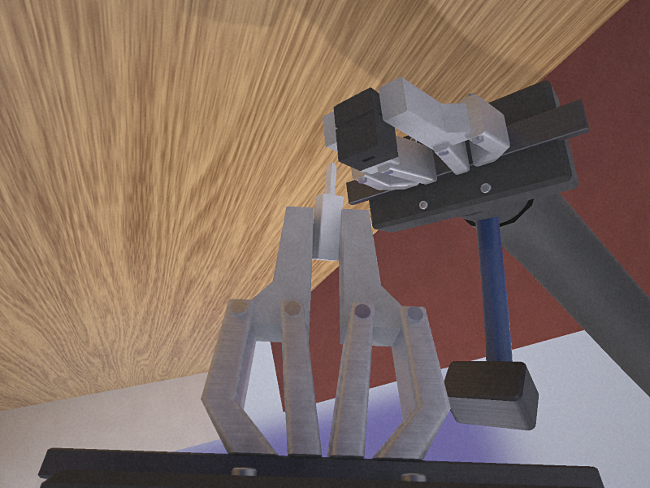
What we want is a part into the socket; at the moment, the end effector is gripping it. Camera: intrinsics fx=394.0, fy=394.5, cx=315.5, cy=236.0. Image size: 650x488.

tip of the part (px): [331, 163]
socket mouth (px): [368, 159]
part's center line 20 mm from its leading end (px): [327, 217]
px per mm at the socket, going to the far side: 1.1
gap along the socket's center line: 2.4 mm
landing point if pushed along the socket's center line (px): [331, 157]
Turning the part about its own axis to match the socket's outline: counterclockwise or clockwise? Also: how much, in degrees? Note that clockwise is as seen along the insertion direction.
Hard to tell from this view: somewhere between 33° clockwise and 1° clockwise. I'd look again from closer, or from another side.
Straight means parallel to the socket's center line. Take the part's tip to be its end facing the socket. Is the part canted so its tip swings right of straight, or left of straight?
Right
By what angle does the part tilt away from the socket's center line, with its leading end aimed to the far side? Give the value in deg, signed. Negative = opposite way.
-7
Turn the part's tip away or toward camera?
away
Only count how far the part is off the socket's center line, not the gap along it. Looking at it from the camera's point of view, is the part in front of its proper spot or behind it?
front
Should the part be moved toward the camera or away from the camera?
away from the camera
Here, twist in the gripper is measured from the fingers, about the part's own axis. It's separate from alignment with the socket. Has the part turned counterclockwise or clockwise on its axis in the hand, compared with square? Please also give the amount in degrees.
Unclear from this view: somewhere between 36° clockwise and 3° clockwise. A closer look or another angle would help.
